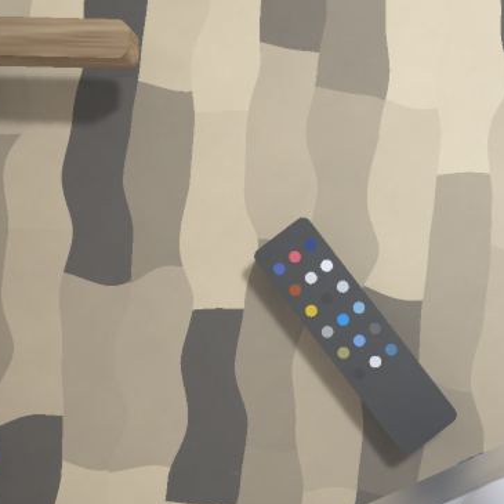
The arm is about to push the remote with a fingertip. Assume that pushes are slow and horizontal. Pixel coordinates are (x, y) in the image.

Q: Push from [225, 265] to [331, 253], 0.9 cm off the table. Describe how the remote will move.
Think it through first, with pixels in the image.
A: In the image, it goes mostly right.
The center of mass is at [356, 335].
The push's line passes above the center of mass.
Pushing right, above the center of mass, turns it clockwise.
Answer: It slides, and turns clockwise by about 30° (seen from above).
